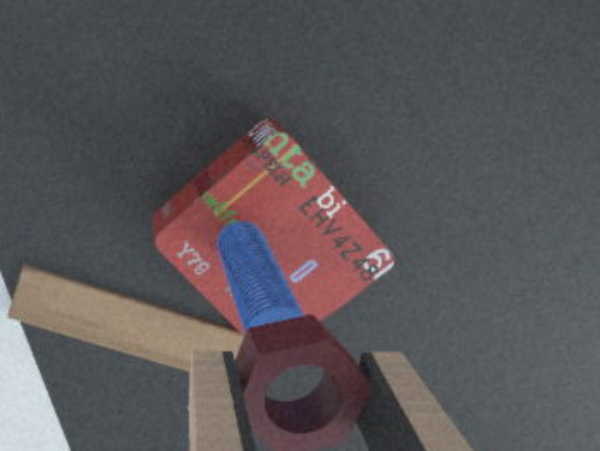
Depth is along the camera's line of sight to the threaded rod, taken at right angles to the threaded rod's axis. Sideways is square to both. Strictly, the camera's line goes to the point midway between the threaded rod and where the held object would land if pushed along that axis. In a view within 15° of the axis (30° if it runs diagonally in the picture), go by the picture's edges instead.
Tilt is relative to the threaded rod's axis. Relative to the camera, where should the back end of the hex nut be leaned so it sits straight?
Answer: Away from the camera
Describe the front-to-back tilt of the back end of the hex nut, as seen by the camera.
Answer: Leaning toward the camera
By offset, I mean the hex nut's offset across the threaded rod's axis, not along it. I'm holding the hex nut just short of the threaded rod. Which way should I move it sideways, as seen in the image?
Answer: Right.
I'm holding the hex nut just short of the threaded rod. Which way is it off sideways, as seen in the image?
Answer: Left.
